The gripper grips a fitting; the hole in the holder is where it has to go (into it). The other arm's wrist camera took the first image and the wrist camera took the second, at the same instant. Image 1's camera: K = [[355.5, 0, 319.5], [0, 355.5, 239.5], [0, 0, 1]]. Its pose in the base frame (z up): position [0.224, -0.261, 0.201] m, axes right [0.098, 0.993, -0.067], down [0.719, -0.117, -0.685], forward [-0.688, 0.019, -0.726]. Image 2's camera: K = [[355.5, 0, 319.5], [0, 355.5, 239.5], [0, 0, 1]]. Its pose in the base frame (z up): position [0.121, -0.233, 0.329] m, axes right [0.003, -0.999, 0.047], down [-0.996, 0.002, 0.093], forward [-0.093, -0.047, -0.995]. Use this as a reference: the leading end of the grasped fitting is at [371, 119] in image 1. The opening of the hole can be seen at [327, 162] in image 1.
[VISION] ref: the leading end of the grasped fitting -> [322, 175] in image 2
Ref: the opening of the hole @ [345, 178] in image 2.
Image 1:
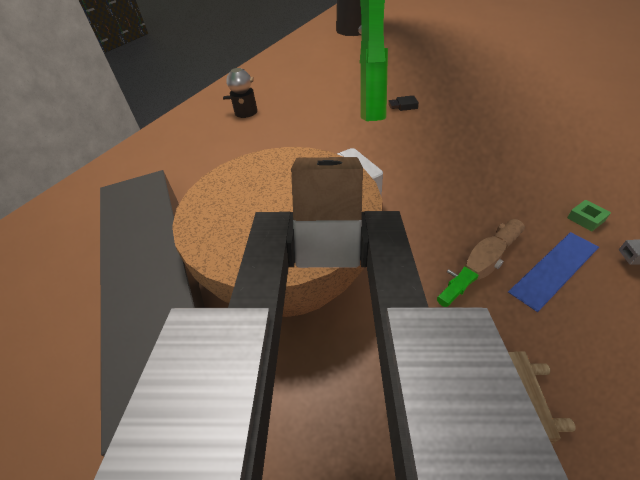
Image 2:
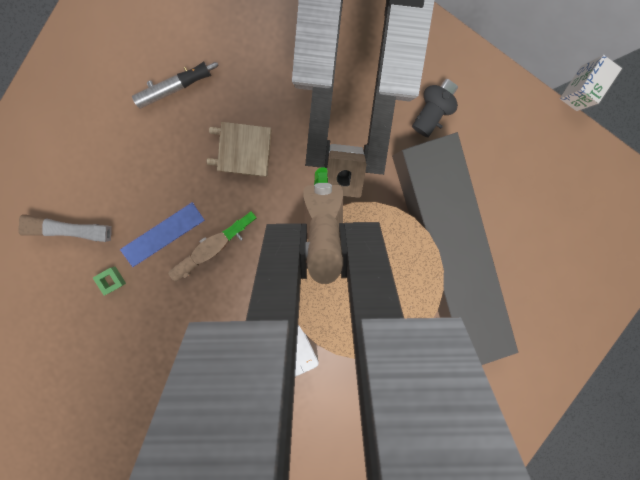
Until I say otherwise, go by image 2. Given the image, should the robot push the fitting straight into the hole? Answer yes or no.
No. Swing the fitting's rear end 2.6° left and 3.4° farther from the camera, pivoting on its tip. Roll it 7.1° clockwise, as seen from its rear end. Shift the fitting 11 mm right and 6 mm farther from the camera. Then slide it straight in.
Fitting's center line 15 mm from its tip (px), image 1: [371, 56]
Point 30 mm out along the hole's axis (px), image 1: [326, 47]
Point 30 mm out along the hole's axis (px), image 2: [346, 201]
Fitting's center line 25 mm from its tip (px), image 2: [322, 191]
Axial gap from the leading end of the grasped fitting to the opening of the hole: 12 mm
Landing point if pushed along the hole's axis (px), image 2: [323, 167]
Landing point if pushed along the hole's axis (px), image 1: [369, 165]
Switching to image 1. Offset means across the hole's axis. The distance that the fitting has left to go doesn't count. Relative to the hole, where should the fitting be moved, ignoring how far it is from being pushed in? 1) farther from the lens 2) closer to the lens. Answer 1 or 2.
1
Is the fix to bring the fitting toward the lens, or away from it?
Away from the lens, 4 mm.
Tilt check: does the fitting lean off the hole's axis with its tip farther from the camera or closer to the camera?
Farther
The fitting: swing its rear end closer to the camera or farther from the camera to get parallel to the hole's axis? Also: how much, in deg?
3.7° farther
